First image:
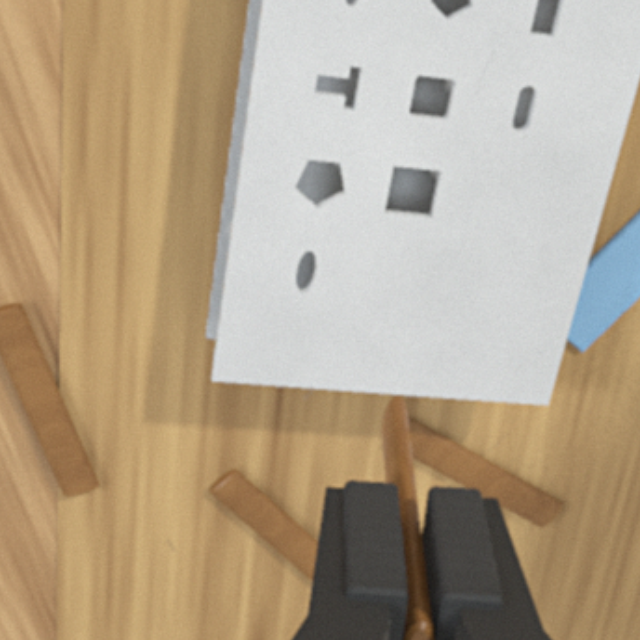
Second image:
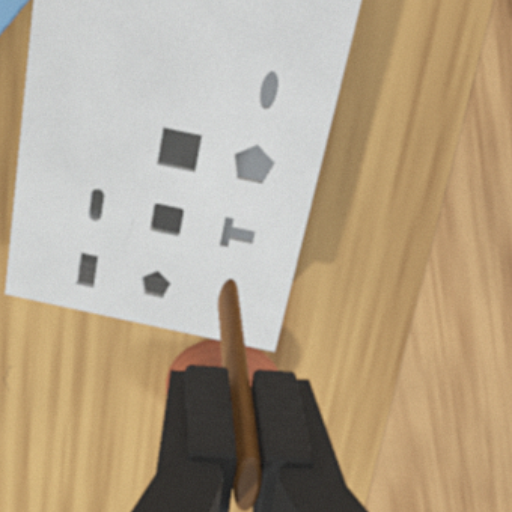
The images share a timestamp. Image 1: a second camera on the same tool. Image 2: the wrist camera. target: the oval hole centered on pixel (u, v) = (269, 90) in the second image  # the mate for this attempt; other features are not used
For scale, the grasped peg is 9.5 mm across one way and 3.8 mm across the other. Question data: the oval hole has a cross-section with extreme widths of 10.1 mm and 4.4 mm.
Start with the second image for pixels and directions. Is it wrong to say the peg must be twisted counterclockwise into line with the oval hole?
Yes
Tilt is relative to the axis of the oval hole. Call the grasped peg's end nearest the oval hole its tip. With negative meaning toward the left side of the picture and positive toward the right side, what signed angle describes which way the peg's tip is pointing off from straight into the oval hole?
-8.3°
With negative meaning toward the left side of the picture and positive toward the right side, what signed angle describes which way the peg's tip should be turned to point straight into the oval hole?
+8.3°
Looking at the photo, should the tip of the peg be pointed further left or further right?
It should be pointed further right.
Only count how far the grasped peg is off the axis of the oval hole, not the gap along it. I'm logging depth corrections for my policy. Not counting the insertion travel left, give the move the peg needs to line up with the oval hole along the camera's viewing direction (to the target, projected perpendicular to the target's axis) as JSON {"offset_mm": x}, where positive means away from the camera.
{"offset_mm": -15}
